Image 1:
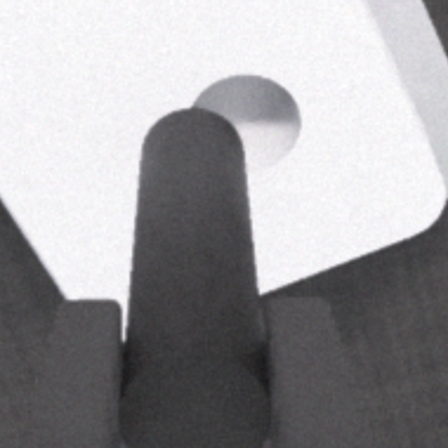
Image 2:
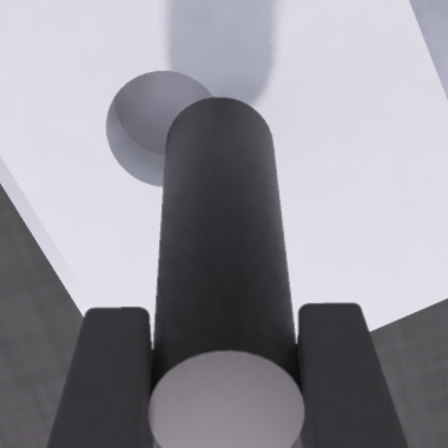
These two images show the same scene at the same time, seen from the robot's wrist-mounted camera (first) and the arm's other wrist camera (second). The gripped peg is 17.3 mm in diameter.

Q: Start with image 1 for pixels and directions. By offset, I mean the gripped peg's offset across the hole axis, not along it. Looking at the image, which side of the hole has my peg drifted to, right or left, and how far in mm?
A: Left, 9.1 mm
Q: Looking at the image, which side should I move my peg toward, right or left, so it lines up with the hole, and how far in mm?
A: Right, 9.1 mm
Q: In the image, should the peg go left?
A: No
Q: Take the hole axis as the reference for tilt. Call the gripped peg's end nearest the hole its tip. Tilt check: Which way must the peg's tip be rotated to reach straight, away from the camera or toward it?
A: The tip must be rotated 7° toward the camera.
